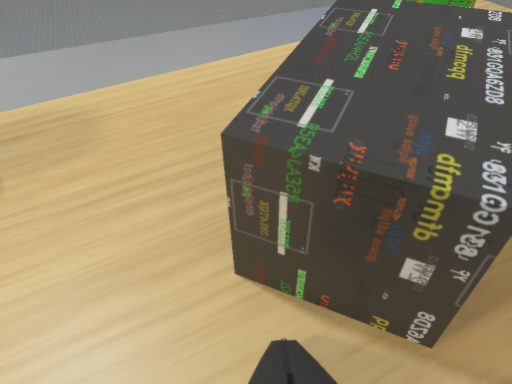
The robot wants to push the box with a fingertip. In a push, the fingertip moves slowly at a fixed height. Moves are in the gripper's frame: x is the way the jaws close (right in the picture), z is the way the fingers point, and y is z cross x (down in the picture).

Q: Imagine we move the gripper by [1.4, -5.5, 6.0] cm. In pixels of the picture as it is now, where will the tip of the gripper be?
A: [298, 206]

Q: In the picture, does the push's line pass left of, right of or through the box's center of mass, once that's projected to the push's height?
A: Left of it

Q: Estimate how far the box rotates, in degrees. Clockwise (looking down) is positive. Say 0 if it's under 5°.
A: 14
